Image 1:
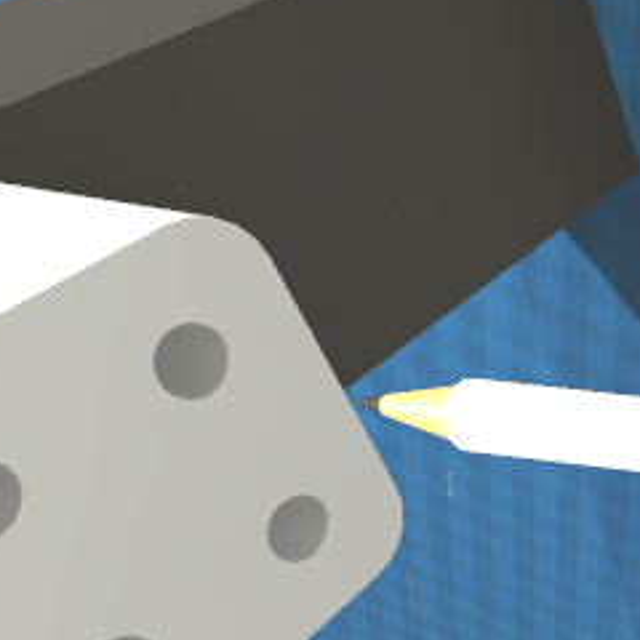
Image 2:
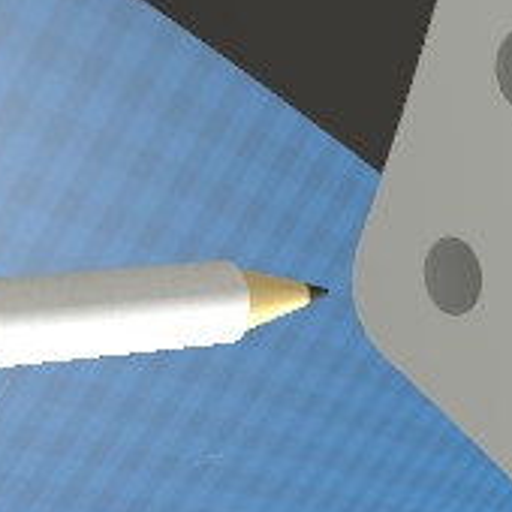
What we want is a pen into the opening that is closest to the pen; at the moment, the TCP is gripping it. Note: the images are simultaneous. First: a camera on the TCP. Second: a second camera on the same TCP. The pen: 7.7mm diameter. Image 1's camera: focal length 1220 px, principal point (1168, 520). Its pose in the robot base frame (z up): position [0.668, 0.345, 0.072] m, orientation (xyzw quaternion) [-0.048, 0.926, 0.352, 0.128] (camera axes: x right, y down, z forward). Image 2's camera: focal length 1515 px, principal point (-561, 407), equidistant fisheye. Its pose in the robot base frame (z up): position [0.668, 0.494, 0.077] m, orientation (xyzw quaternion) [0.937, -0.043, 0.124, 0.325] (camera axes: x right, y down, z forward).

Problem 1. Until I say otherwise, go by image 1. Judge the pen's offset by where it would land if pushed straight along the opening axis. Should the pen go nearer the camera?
Yes
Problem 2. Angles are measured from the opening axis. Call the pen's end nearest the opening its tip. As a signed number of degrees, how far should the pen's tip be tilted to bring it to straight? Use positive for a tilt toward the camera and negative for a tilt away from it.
-4°
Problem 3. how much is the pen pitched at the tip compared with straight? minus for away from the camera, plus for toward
+4°
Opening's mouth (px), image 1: (193, 361)
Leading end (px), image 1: (359, 401)
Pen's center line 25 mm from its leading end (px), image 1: (575, 426)
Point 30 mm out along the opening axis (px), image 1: (422, 405)
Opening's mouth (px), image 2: (452, 276)
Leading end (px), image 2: (326, 292)
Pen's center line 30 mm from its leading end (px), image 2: (79, 314)
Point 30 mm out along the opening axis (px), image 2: (263, 312)
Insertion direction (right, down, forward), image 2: [0.97, -0.16, 0.20]
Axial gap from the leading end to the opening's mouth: 2.16 cm
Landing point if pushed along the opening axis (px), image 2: (456, 267)
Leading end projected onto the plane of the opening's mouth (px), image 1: (198, 370)
